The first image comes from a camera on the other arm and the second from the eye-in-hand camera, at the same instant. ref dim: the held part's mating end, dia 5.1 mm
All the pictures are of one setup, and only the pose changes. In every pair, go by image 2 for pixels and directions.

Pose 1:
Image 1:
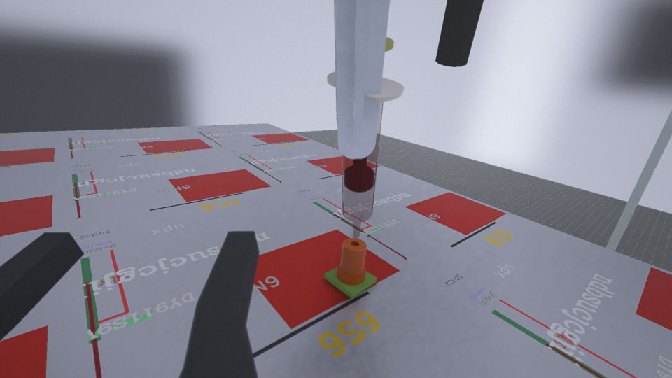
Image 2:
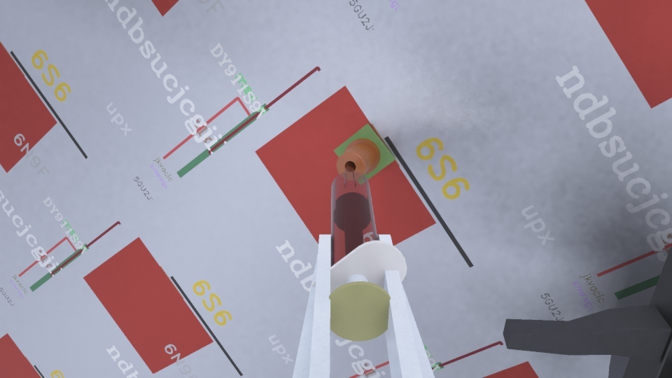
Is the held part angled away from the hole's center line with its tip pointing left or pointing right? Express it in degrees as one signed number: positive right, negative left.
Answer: -19
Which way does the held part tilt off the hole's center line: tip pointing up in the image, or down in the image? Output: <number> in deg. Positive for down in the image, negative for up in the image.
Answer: -7
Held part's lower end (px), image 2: (349, 170)
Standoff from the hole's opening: 6.3 mm

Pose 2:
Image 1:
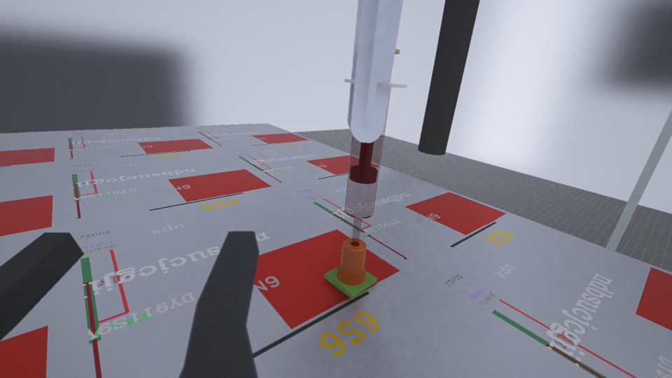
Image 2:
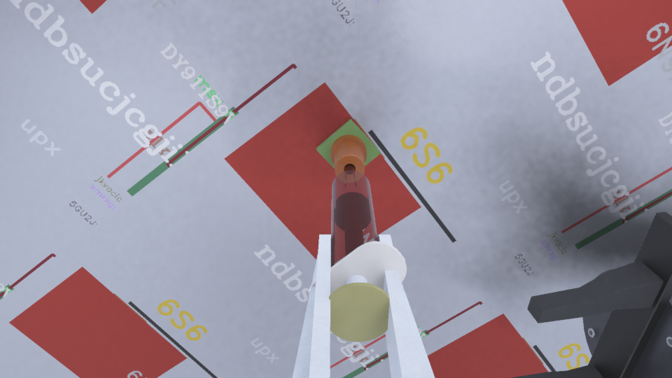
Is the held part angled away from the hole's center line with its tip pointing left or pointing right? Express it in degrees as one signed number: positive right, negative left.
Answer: 0
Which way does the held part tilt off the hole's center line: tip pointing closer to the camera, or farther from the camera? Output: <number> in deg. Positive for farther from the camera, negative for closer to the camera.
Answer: 0
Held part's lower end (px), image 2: (349, 169)
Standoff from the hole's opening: 0.7 mm
